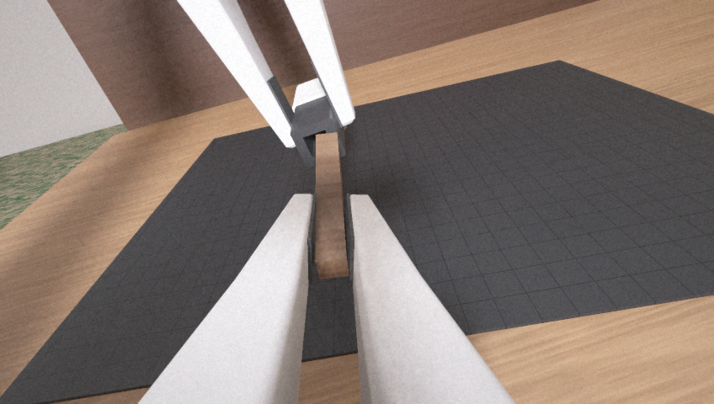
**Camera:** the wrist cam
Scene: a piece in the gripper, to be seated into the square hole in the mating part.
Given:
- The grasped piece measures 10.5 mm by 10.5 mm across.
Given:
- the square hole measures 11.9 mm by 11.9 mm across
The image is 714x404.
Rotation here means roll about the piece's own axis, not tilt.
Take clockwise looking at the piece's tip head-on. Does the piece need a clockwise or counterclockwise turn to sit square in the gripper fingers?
Counterclockwise

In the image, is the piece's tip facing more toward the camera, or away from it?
Away

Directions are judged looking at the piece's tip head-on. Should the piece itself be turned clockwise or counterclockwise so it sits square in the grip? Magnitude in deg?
Counterclockwise, 7 degrees
